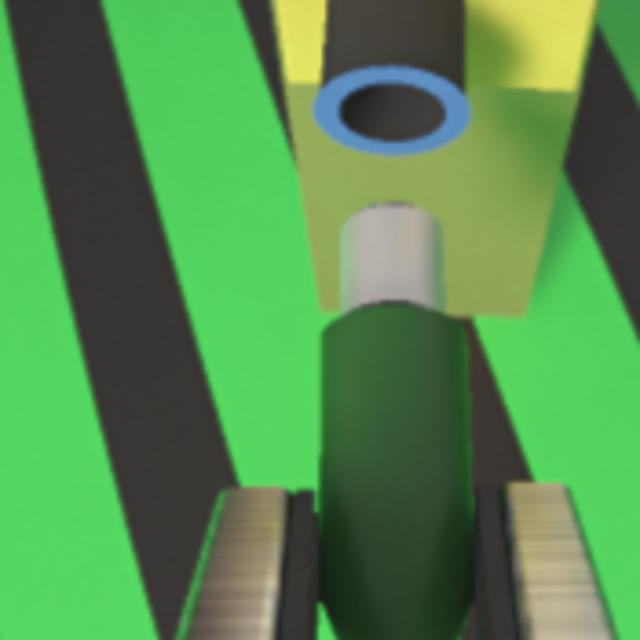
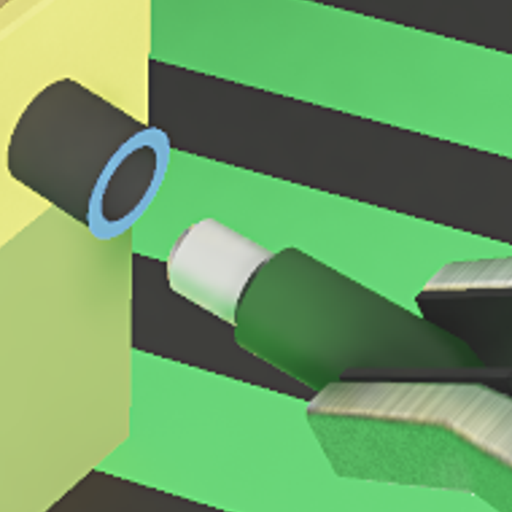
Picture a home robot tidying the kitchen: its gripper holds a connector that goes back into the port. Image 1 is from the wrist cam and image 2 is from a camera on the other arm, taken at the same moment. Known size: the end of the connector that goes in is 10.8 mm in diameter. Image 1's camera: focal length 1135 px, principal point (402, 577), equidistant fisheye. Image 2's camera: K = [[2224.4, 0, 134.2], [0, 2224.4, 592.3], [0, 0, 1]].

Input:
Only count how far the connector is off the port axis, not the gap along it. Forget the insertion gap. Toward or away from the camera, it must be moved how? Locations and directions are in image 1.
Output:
Toward the camera
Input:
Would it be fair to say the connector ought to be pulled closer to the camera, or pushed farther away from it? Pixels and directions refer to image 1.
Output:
pulled
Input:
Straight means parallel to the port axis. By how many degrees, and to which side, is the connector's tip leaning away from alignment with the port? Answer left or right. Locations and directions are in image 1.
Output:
2 degrees, left
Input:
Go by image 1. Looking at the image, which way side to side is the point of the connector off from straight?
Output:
Left
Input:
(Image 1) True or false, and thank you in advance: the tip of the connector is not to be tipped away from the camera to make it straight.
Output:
True
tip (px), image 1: (392, 219)
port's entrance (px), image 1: (391, 113)
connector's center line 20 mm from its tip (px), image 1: (394, 393)
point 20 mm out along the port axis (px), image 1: (385, 280)
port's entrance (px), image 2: (128, 184)
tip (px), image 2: (184, 249)
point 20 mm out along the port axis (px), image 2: (245, 258)
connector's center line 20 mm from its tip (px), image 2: (305, 318)
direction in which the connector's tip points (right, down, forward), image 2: [-0.78, -0.51, 0.37]
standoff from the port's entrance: 9.7 mm
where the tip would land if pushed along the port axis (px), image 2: (130, 214)
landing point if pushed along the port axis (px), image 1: (394, 144)
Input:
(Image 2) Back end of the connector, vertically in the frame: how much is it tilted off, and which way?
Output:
3°, up
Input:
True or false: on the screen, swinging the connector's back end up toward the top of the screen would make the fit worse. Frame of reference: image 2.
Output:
True
